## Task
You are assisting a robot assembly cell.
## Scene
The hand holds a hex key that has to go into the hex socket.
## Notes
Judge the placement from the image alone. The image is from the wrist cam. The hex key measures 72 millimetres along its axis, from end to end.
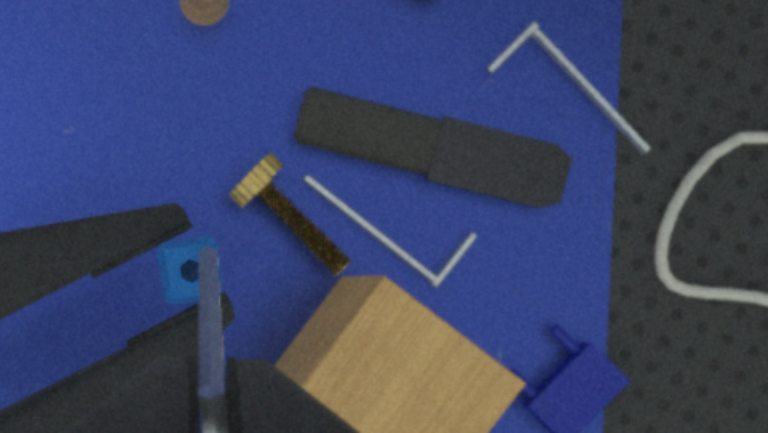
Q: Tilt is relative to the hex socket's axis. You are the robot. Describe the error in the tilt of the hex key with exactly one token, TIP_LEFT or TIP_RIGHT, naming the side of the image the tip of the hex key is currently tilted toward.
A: TIP_RIGHT
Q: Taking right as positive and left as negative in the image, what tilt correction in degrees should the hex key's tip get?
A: -2.2°
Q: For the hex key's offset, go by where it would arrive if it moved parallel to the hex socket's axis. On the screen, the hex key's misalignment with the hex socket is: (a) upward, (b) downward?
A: (a) upward
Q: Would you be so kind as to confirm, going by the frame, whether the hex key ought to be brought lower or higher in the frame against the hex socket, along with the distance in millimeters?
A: Lower, 3 mm
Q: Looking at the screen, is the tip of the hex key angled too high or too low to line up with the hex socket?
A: Too high
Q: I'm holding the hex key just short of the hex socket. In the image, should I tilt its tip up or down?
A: Down
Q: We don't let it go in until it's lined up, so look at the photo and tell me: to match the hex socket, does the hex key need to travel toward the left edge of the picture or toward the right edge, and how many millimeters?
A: Toward the left edge, 4 mm
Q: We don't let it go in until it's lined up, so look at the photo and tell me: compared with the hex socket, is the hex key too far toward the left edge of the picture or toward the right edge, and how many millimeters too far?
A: Toward the right edge, 4 mm
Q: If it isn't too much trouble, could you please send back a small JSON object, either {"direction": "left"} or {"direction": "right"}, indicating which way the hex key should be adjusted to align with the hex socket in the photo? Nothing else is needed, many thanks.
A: {"direction": "left"}
